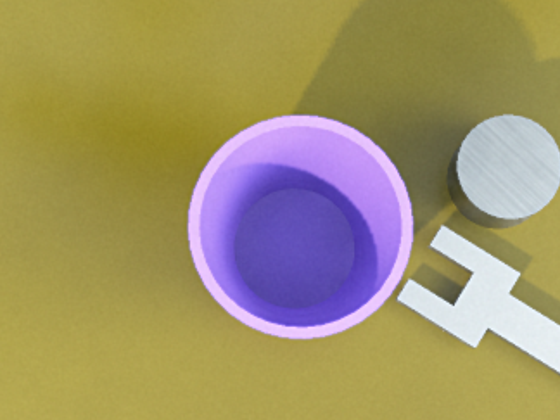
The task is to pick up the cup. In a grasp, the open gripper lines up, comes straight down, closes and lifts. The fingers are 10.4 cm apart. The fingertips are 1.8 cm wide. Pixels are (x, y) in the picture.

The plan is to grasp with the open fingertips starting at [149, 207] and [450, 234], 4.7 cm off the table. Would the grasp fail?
No
